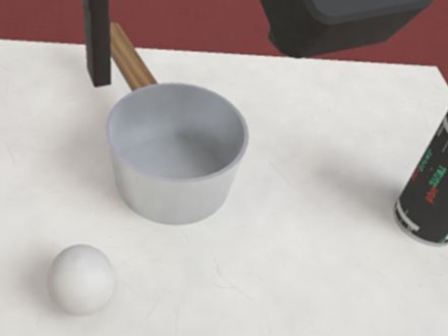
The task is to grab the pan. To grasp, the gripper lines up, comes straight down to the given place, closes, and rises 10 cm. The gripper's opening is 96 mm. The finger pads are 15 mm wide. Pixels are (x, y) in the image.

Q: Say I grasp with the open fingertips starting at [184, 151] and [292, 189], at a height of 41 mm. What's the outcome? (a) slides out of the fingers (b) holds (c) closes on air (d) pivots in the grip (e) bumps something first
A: b
